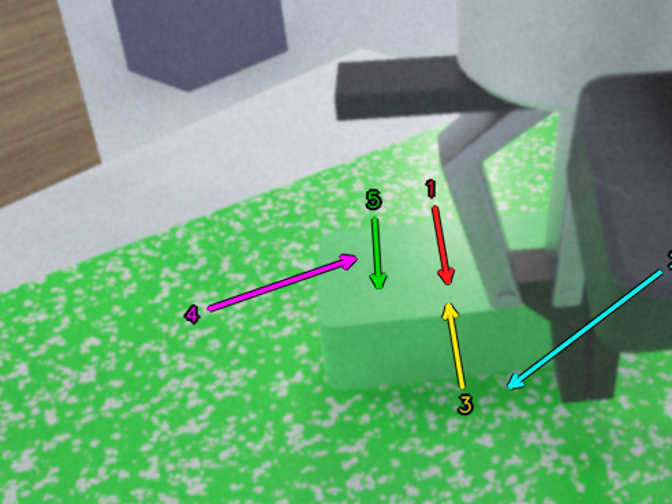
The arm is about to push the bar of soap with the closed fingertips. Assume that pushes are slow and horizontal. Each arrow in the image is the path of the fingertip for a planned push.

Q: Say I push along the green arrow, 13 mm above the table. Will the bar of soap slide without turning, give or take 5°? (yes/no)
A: no

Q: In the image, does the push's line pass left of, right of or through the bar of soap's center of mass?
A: Left of it

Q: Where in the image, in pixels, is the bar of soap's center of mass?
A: (450, 294)

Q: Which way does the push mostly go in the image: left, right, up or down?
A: down
